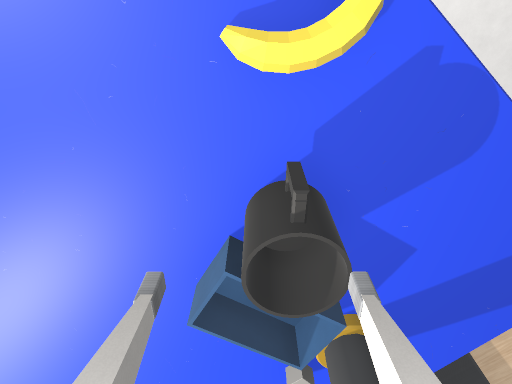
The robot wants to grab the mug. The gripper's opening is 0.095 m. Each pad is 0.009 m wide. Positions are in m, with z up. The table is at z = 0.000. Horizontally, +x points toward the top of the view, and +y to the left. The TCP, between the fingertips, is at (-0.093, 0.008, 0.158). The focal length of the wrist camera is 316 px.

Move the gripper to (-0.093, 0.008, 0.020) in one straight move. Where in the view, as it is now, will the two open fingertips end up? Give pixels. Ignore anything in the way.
(204, 173) and (309, 172)

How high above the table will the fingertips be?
0.020 m

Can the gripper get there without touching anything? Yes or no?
Yes

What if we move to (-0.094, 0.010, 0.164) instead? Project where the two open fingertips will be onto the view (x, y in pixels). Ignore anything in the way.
(157, 288) and (346, 289)

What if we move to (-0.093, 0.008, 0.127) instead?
(178, 243) and (335, 244)

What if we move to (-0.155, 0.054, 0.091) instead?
(139, 279) and (259, 279)

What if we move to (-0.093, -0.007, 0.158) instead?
(194, 280) and (378, 280)

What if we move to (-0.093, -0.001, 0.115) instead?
(196, 232) and (344, 232)

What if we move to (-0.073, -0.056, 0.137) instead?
(286, 225) and (460, 225)

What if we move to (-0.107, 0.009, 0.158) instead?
(165, 299) and (342, 299)

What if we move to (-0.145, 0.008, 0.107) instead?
(192, 284) and (321, 284)
